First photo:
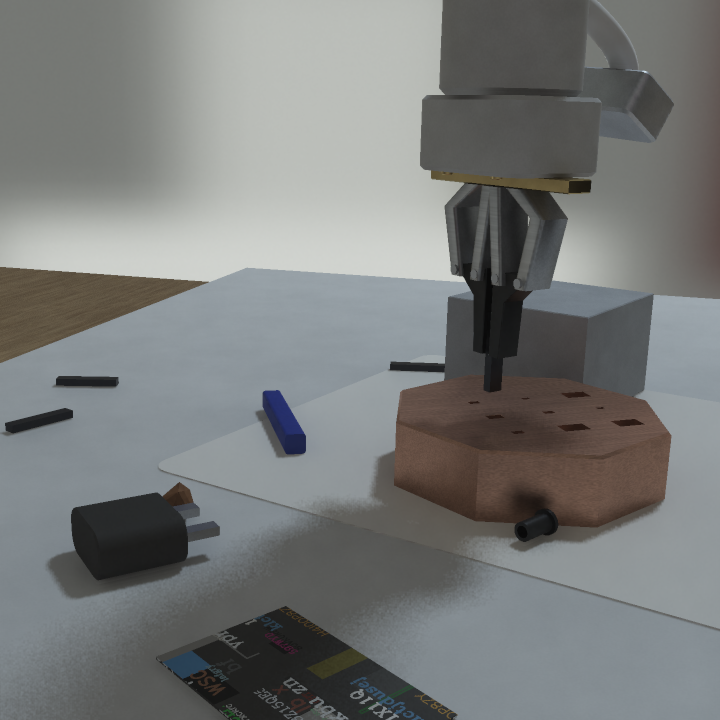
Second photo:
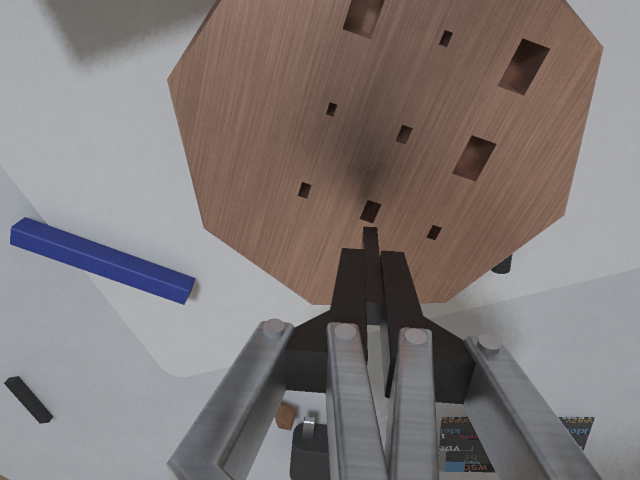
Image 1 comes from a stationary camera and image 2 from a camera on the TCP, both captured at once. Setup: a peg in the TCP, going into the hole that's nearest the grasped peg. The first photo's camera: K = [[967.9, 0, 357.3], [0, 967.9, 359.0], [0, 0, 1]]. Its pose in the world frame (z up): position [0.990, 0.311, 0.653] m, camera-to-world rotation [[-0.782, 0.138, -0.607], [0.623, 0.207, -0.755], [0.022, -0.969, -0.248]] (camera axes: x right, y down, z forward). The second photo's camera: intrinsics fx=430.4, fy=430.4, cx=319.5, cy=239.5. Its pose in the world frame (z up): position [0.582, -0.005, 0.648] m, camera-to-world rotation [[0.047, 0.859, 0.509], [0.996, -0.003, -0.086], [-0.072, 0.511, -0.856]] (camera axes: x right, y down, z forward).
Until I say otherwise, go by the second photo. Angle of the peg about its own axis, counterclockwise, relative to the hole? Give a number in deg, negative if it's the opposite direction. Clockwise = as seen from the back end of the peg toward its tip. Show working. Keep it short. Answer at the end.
Across its tip, its midline runs from (362, 236) to (376, 237)
Matched to the hole, that would run from (362, 234) to (375, 238)
So it's rolled about 16° counterclockwise
Final answer: 16

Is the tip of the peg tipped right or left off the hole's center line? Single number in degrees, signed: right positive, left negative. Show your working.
Tip at (369, 236)
30 mm back along its center line: (372, 292)
If it were straight, that would be at (372, 292)
The difference has a component of 0.0 px left
At about 3.69 px/mm, that's 0.0 / 3.69 = 0.0 mm
Its back end leans asin(0.0 / 30) = 0° that way
Final answer: 0

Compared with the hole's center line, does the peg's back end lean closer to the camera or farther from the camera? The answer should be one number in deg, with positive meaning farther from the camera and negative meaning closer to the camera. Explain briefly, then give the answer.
If it were straight, the peg would be seen about 30° from end-on
It's seen about 30° from end-on
Its back end leans 30 - 30 = 0°
Final answer: 0

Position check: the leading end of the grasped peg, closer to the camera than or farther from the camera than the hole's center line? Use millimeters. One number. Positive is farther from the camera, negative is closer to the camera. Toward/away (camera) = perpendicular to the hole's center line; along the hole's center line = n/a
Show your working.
The second photo: tip at (369, 236), hole at (370, 211)
The first photo: tip at (492, 390), hole at (495, 416)
Let g be the gap along the axis, d the offset away from the second photo's camera, and s the offset to the right in the second photo
s ≈ -0.9 mm
In the second photo it looks 8.2 mm out along the axis: 0.46 g + 0.89 d + 0.01 s = 8.2
In the first photo it looks 12.7 mm out along the axis: 0.95 g - 0.23 d - 0.19 s = 12.7
Solving: g = 13.7 mm, d = 2.1 mm
Final answer: 2.1

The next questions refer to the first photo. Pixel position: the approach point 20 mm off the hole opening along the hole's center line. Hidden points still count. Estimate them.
(497, 377)

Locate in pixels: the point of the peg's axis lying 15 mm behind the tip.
(494, 360)

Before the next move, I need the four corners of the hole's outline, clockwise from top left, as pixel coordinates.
(485, 415), (500, 414), (504, 417), (489, 418)

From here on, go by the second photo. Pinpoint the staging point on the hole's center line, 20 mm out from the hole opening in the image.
(372, 240)

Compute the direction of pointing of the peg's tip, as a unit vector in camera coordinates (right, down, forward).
[0.07, -0.51, 0.86]

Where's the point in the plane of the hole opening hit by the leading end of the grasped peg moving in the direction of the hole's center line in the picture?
(368, 217)

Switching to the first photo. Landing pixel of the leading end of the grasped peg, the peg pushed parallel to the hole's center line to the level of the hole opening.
(490, 417)
